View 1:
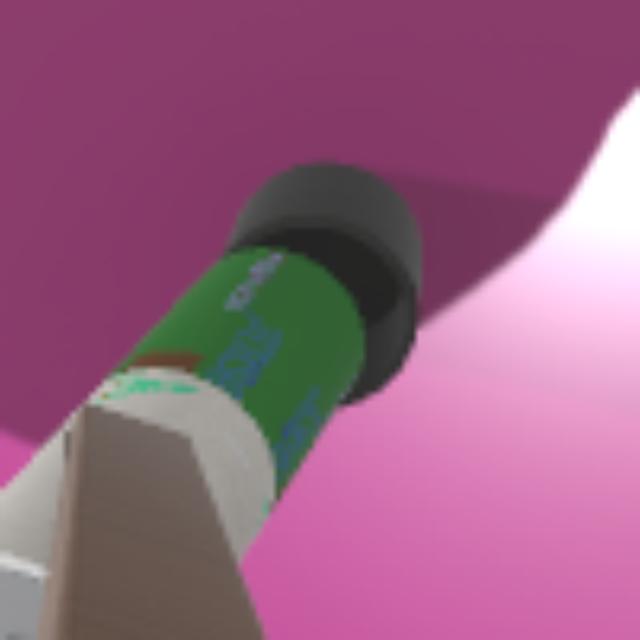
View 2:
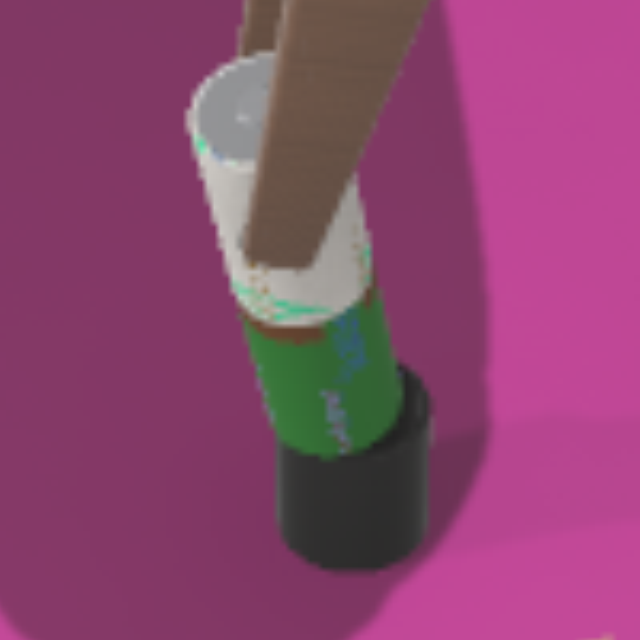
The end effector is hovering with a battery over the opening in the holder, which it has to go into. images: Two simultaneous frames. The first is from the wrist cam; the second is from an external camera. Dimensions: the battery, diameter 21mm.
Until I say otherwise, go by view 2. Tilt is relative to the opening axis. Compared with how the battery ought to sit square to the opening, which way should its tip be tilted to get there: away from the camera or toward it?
Toward it
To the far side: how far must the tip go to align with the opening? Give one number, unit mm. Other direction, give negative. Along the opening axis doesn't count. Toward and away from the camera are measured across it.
+2.8
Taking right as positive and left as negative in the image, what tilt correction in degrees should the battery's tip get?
-8°
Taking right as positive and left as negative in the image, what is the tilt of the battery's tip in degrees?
8°
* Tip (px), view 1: (275, 332)
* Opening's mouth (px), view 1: (311, 315)
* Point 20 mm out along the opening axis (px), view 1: (297, 376)
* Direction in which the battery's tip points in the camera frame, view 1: [0.42, -0.33, 0.85]
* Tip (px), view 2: (334, 400)
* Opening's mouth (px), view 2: (353, 403)
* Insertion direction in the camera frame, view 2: [0.01, 0.81, 0.59]
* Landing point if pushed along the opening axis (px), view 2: (334, 415)
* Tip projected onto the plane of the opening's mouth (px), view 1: (277, 322)
